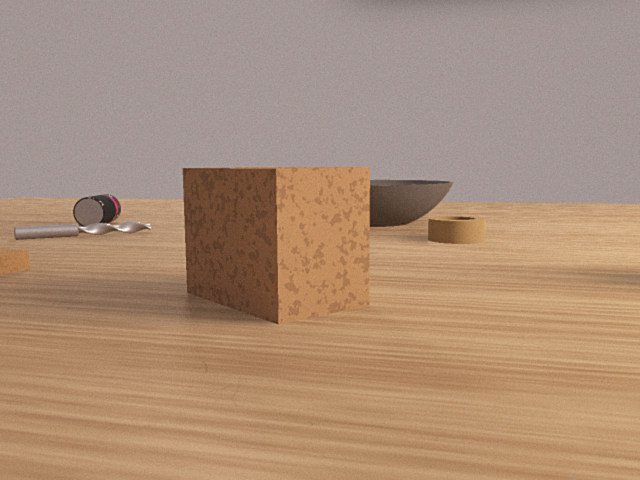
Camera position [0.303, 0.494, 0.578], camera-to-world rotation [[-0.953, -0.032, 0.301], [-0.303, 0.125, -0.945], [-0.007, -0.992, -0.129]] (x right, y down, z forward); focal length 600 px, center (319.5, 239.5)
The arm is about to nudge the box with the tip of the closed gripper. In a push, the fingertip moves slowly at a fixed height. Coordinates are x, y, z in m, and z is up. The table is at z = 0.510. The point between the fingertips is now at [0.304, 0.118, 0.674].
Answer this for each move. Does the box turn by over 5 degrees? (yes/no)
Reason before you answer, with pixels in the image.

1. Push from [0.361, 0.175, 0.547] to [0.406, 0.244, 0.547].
Center of mass: [272, 234]
Path: [397, 219] to [272, 231]
Looking along the push, its line passes 0.021 m left of the center of mass.
Pushing on the left turns it clockwise.
Answer: yes
